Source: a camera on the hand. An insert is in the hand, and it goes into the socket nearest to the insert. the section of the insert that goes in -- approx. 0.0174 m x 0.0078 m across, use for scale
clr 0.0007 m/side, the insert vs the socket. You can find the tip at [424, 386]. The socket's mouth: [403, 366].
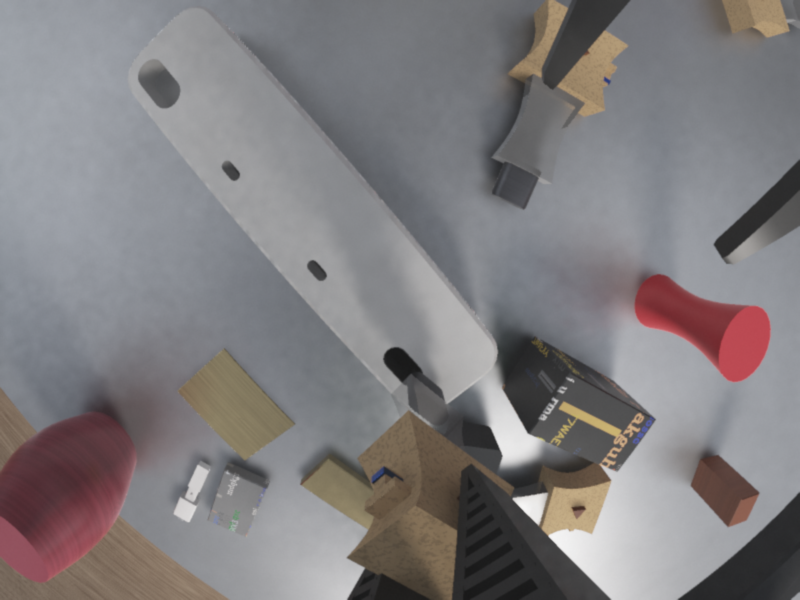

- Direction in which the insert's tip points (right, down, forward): [-0.02, -0.27, 0.96]
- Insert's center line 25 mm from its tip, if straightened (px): [431, 416]
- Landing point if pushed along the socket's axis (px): [424, 383]
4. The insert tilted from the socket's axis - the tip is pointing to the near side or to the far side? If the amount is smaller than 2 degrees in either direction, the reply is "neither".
neither
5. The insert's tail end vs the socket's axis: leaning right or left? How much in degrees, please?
Left, 1.0 degrees
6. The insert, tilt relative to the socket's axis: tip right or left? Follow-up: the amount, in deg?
Right, 1.0 degrees
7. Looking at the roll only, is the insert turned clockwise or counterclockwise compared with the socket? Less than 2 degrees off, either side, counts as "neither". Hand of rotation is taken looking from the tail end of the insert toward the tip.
Counterclockwise
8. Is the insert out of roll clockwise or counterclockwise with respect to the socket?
Counterclockwise
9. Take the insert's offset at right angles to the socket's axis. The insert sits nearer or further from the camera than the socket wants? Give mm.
Further, 8.9 mm.
